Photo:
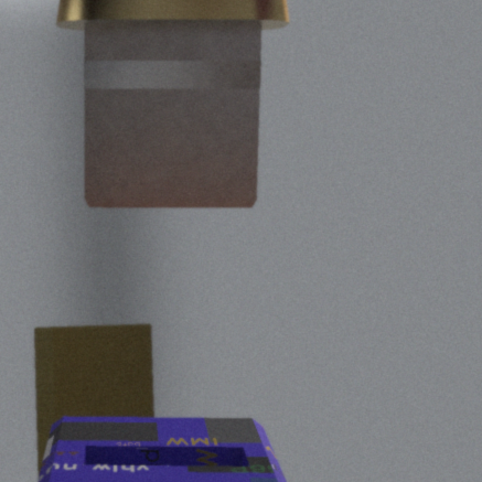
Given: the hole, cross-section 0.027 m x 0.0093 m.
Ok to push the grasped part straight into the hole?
Yes. It's lined up and straight, so push it straight in.
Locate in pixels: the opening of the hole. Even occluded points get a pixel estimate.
[165, 455]
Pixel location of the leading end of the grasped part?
[169, 205]
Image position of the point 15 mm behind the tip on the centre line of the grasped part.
[170, 109]
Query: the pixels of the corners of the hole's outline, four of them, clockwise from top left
[85, 445], [243, 447], [249, 466], [83, 464]
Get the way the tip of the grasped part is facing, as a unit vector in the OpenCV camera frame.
[0.00, 0.98, 0.17]
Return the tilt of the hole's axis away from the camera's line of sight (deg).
70
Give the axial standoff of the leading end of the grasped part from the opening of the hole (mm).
41.7
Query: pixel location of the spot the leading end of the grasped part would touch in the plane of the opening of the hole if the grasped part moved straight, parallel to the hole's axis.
[166, 455]
